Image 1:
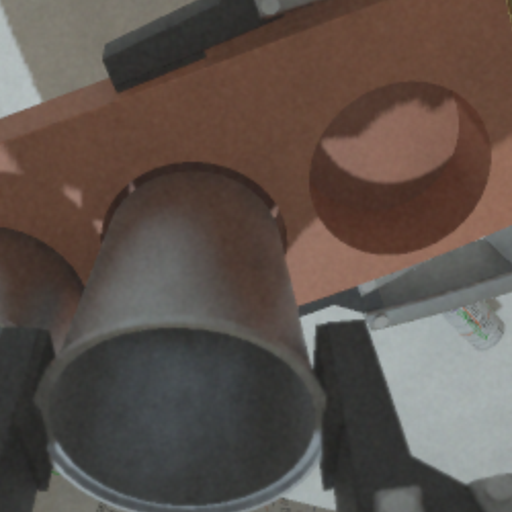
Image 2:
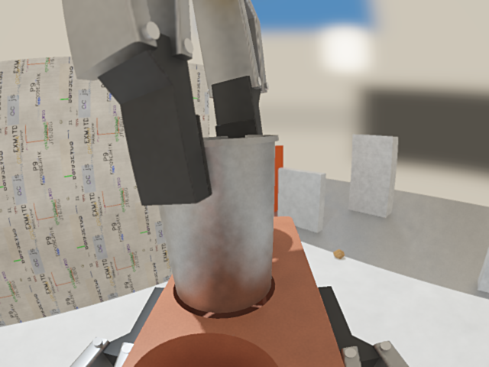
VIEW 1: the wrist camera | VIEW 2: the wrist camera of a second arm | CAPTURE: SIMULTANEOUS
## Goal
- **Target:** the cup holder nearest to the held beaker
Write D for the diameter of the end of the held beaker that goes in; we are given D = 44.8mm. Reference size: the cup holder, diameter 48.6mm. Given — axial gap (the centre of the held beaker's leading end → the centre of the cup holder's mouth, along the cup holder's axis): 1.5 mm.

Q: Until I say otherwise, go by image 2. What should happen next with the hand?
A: It's lined up and straight, so slide it straight in.
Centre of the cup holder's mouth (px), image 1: (193, 246)
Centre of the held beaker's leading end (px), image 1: (193, 249)
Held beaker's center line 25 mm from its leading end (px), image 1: (189, 305)
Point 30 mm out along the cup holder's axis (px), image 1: (189, 314)
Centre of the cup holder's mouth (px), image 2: (223, 284)
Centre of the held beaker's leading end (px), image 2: (223, 282)
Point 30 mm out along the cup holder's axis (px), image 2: (218, 226)
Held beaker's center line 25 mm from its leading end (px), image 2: (218, 234)
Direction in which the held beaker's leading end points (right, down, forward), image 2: [0.04, 0.98, 0.21]
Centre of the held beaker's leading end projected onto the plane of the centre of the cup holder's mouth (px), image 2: (223, 284)
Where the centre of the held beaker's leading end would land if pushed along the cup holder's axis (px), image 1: (193, 246)

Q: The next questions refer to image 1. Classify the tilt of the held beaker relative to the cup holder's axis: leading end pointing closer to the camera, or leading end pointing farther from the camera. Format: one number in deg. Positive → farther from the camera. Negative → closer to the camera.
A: 0
